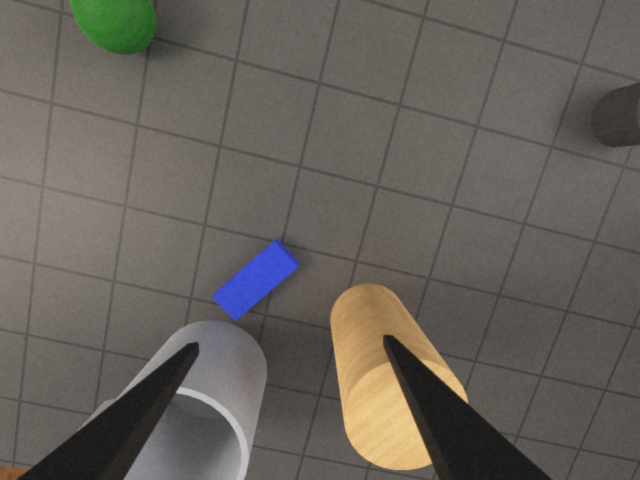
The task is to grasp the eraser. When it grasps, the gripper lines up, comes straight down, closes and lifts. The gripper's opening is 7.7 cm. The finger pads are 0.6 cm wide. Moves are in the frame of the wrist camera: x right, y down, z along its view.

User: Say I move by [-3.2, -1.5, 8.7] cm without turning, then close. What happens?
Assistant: It's held firmly, and lifts cleanly.
